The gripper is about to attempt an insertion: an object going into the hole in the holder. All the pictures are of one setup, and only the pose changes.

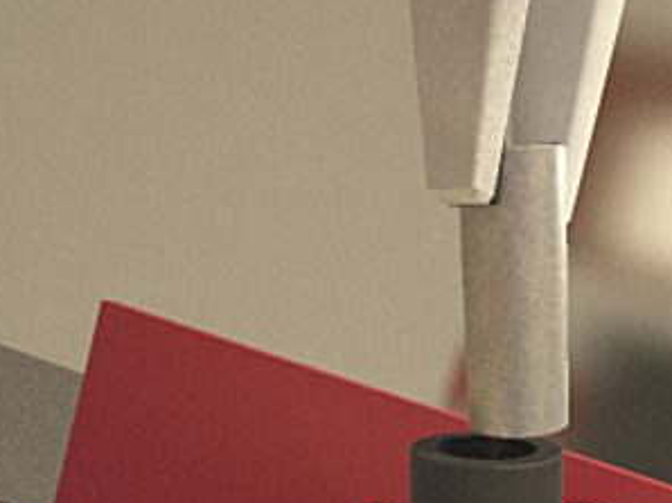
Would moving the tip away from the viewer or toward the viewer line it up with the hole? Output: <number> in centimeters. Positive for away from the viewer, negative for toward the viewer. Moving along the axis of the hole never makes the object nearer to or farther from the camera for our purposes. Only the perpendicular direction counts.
0.30

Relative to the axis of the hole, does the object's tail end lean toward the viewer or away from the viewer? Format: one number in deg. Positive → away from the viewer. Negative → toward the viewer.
-4.6

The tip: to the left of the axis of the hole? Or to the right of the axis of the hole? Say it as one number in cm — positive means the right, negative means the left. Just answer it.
0.60

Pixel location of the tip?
(518, 422)

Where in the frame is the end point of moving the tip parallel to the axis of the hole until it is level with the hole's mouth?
(517, 451)

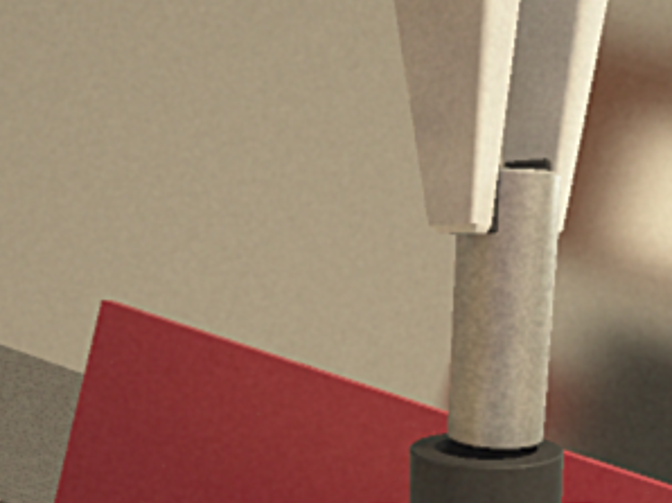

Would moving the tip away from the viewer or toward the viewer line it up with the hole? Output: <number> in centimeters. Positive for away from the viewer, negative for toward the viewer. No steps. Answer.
-0.09

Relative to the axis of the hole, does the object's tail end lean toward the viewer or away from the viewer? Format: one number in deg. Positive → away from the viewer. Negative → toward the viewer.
-1.8

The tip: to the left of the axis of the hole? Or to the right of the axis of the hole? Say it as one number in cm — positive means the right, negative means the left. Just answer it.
0.17

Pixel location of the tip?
(494, 435)

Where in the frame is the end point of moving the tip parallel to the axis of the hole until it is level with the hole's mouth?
(494, 446)

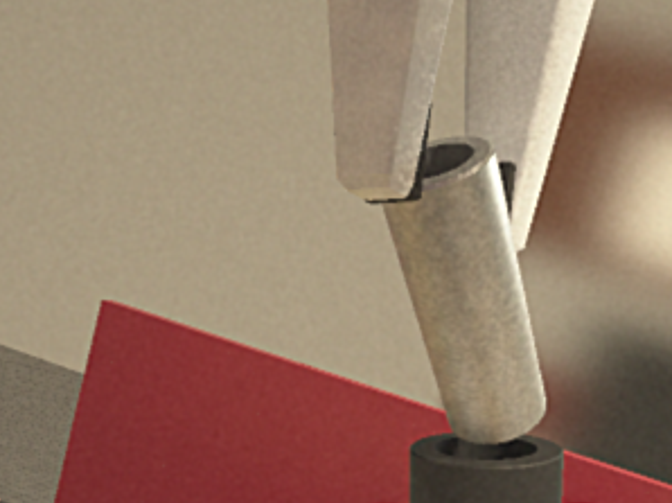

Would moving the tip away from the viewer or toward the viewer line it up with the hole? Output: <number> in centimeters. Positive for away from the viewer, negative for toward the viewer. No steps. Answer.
0.39

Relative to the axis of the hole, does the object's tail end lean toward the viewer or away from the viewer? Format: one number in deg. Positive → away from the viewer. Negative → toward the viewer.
-28.3

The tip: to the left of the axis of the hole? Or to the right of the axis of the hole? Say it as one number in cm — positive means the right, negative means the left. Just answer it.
0.19

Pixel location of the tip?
(496, 410)

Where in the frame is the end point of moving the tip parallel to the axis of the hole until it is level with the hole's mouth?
(495, 452)

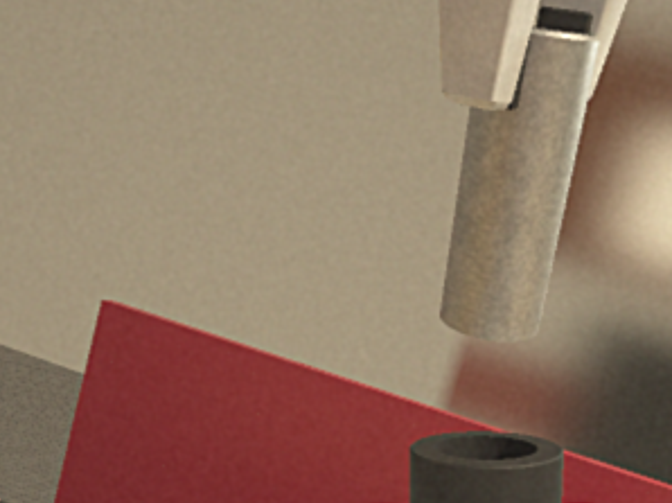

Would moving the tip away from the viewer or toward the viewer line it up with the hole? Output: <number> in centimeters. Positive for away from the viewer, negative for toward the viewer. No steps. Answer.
0.19

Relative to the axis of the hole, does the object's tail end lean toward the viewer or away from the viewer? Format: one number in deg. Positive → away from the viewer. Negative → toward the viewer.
-16.3

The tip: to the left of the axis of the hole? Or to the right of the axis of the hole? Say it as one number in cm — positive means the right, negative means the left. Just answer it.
0.01

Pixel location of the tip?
(488, 321)

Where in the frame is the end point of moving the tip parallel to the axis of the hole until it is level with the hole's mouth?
(486, 449)

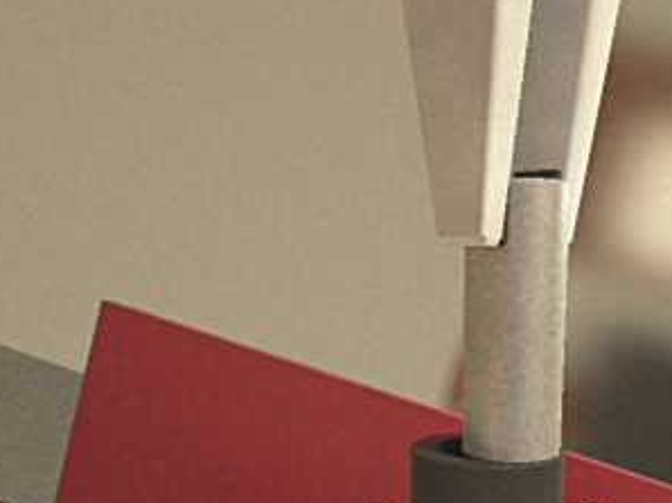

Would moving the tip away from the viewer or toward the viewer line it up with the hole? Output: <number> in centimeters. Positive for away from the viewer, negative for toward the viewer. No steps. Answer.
0.25

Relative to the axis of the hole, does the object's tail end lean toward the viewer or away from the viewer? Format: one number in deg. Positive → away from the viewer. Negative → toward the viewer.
0.0

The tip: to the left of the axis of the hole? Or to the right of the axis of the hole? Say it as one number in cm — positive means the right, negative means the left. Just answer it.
0.47

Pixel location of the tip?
(510, 450)

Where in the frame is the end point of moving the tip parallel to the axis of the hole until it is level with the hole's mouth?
(510, 450)

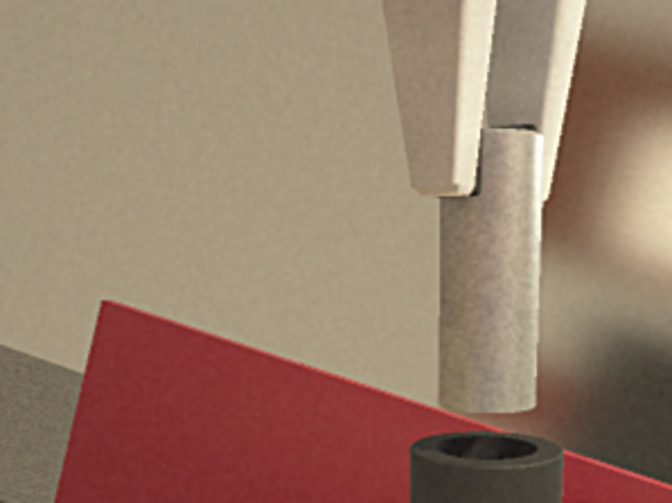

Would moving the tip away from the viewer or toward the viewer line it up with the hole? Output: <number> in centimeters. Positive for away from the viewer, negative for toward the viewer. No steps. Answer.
0.00

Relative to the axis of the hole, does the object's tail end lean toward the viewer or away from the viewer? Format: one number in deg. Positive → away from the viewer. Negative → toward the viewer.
0.0

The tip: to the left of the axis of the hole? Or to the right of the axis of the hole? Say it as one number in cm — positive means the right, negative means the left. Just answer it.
0.00

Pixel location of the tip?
(486, 404)

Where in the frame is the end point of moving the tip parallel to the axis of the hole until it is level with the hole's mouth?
(485, 447)

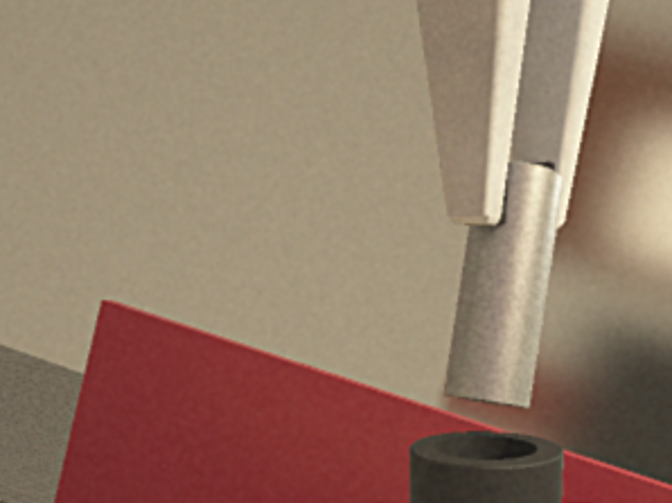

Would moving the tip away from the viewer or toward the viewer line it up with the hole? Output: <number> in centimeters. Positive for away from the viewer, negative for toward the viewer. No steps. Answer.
-1.66

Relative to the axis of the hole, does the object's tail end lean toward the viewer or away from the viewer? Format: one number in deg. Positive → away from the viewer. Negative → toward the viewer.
12.1

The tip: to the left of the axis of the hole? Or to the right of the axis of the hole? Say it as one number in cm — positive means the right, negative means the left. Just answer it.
-0.02

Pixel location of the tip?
(485, 401)

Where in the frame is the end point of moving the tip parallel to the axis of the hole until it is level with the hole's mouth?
(485, 428)
